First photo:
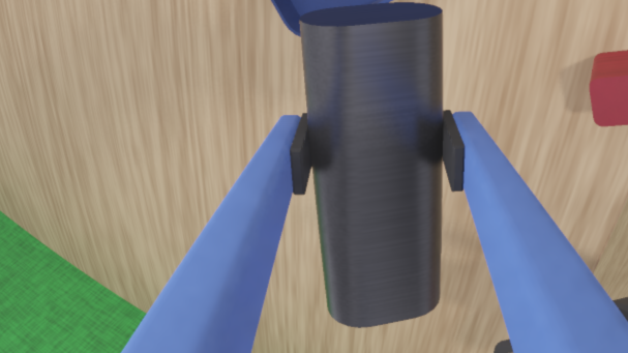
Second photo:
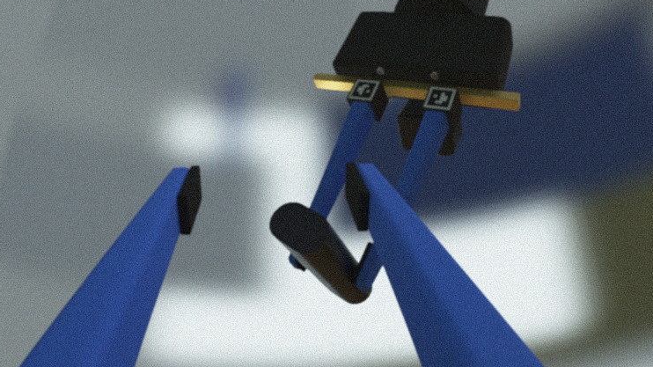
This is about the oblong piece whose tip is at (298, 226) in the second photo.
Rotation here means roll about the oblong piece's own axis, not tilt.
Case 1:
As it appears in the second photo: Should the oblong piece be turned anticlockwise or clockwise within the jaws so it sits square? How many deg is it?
Anticlockwise, 13°
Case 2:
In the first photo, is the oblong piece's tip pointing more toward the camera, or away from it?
Away
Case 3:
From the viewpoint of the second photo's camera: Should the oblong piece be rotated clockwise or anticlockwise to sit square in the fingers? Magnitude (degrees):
Anticlockwise, 13°
